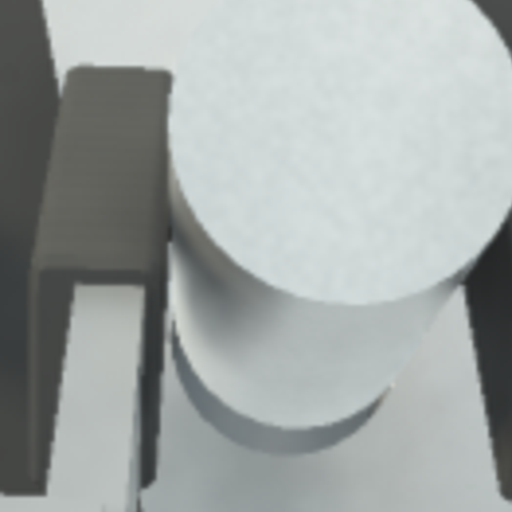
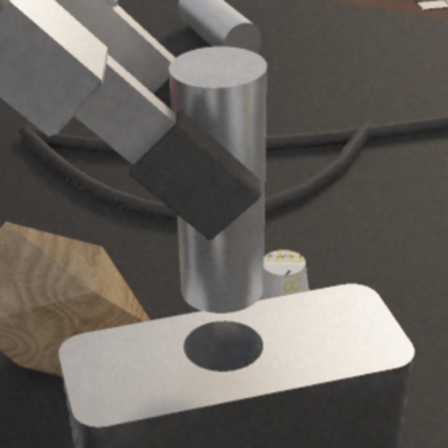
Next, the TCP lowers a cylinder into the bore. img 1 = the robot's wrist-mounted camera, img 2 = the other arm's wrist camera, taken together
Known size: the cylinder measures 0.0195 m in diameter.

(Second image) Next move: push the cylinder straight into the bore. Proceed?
Yes. It's lined up and straight, so push it straight in.
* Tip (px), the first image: (296, 297)
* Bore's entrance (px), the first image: (285, 333)
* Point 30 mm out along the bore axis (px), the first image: (305, 267)
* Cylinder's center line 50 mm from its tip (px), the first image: (342, 140)
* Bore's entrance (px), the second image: (223, 345)
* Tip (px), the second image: (222, 288)
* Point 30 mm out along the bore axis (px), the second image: (221, 244)
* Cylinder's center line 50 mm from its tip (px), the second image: (218, 87)
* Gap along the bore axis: 17.5 mm
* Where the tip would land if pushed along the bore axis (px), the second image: (223, 345)
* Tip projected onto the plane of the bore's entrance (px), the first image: (285, 333)
